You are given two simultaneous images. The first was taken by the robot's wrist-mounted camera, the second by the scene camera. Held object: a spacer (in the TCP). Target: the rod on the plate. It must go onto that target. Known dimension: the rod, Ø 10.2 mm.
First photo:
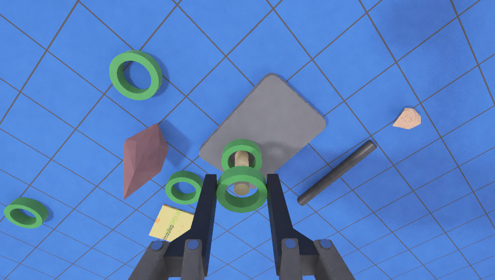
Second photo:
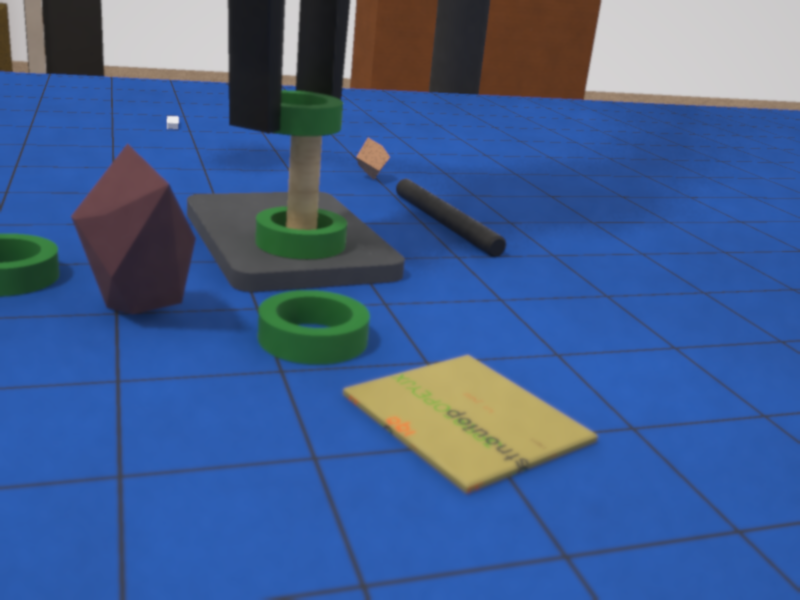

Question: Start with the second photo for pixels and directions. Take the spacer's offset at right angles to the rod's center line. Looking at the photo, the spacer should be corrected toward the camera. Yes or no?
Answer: Yes
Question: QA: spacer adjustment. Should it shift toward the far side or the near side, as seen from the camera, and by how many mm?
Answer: Near side, 3 mm
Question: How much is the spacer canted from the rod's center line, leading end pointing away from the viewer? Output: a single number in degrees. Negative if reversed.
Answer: 0
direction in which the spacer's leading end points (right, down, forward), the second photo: [-0.10, 0.92, 0.39]
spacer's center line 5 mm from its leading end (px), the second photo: (295, 110)
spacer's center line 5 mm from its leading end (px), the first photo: (241, 190)
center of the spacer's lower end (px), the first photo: (241, 185)
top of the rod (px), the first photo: (241, 189)
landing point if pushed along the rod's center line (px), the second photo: (294, 128)
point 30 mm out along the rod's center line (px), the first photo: (241, 227)
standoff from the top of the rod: 1 mm
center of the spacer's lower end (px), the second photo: (294, 125)
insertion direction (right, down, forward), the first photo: [-0.02, -0.51, 0.86]
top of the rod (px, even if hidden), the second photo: (306, 131)
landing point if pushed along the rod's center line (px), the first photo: (241, 184)
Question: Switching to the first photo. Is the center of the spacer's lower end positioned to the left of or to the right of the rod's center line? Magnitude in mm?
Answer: 0 mm
